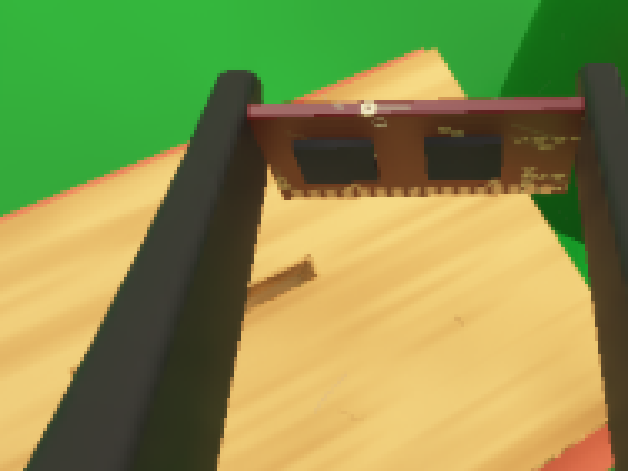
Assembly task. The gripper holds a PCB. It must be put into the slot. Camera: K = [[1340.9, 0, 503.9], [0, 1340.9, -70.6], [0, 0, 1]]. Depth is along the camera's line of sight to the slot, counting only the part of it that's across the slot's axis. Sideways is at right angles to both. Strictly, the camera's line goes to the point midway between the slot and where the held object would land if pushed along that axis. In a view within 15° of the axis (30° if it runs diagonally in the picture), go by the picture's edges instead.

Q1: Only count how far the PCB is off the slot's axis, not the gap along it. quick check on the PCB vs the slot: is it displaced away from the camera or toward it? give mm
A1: away from the camera, 12.4 mm
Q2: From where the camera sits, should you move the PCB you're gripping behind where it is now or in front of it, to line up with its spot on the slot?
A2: In front
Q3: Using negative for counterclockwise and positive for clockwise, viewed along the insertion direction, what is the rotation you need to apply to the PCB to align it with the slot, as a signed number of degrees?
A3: -31°
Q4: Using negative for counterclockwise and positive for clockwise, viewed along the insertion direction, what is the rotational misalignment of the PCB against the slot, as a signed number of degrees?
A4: +31°
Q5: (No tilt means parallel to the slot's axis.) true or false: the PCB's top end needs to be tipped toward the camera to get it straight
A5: false
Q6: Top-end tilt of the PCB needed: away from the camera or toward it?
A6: The top end needs tilting 18° away from the camera.
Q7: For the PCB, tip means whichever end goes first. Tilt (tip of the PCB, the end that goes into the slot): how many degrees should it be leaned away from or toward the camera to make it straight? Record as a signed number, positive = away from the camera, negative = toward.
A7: -18°
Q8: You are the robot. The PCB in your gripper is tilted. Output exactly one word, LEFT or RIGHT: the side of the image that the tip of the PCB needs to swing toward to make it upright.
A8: LEFT
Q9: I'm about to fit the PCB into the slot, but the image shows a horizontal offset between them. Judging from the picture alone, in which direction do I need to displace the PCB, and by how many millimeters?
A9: Left, 16.1 mm.
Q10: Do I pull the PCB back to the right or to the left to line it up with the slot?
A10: left
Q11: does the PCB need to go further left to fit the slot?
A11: yes
